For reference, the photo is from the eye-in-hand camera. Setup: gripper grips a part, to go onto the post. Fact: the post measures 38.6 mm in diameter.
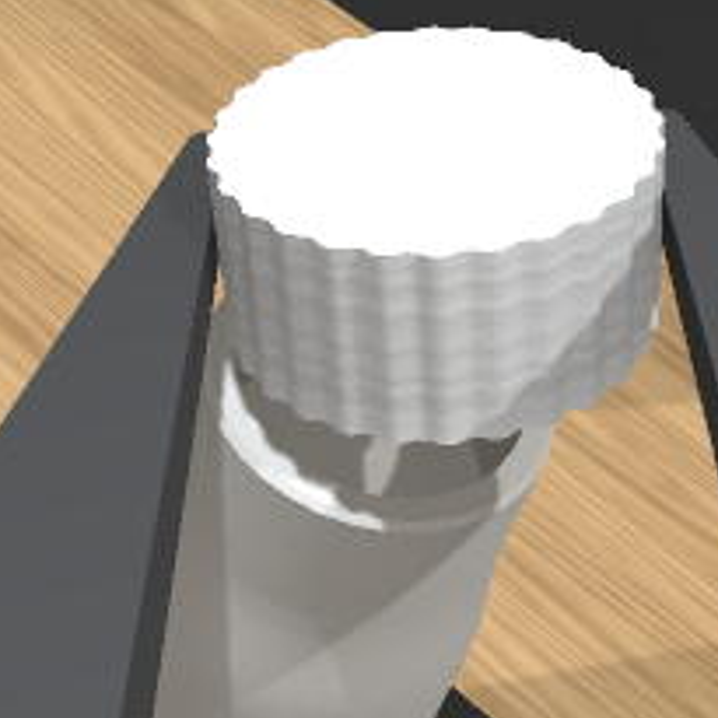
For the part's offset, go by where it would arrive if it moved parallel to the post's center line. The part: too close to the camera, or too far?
Too far
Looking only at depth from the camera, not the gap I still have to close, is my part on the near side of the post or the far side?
It's on the far side.
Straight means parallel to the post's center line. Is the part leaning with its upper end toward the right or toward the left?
Its upper end is leaning toward the left.
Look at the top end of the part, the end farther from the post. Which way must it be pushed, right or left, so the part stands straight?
Right
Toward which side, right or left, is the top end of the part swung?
left
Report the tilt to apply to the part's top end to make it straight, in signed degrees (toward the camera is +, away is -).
+7°
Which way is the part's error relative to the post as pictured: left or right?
Right
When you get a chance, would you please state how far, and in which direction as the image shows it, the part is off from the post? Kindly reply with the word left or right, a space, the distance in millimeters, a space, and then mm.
right 3.1 mm
